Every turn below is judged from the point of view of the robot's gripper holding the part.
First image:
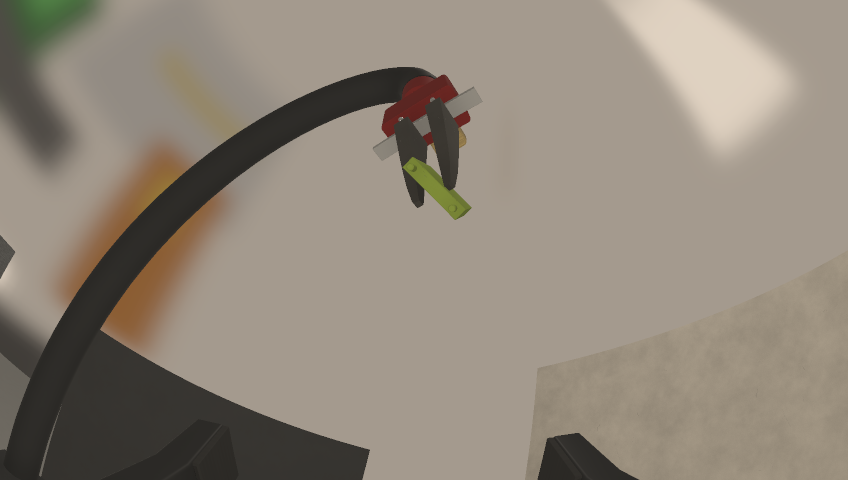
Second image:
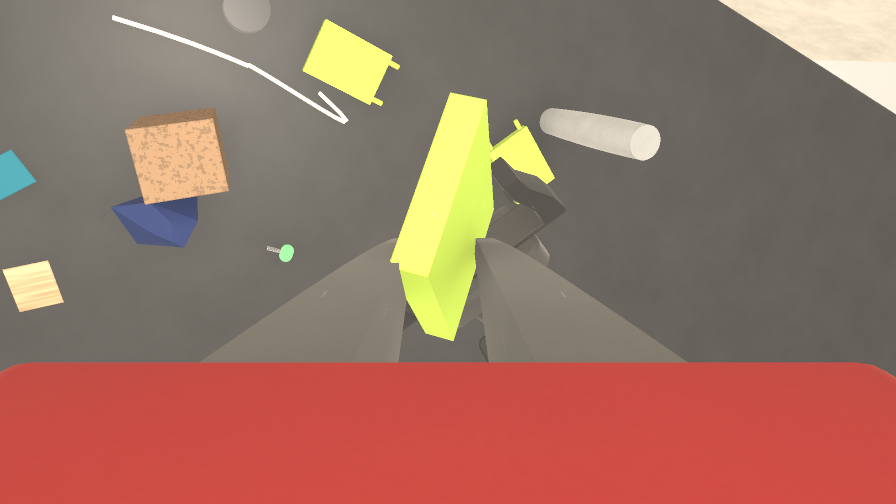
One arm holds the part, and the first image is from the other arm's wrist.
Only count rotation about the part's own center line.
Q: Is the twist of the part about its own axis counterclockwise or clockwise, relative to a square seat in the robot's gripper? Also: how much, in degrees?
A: 17° clockwise
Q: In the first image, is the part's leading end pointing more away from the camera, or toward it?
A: Toward
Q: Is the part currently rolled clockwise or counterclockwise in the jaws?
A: Clockwise
